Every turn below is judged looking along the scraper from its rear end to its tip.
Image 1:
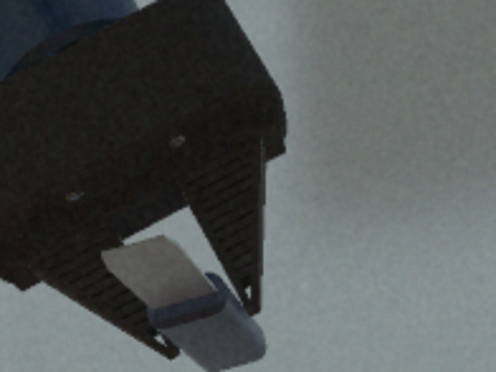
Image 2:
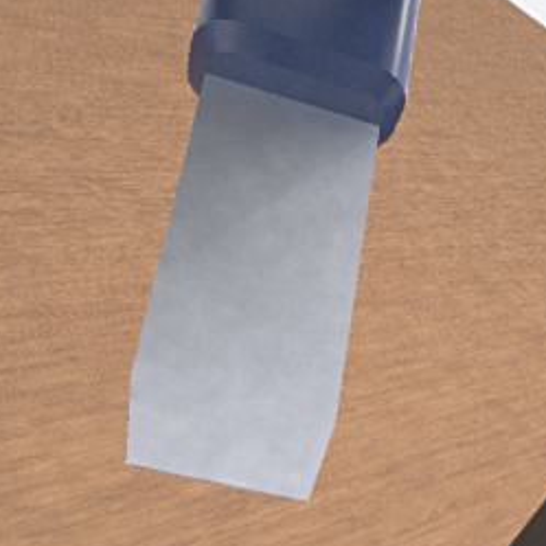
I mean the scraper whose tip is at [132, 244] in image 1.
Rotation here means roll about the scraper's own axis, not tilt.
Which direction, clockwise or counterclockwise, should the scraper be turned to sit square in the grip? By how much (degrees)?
Clockwise, 16 deg
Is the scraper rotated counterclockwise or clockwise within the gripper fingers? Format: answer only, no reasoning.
Counterclockwise
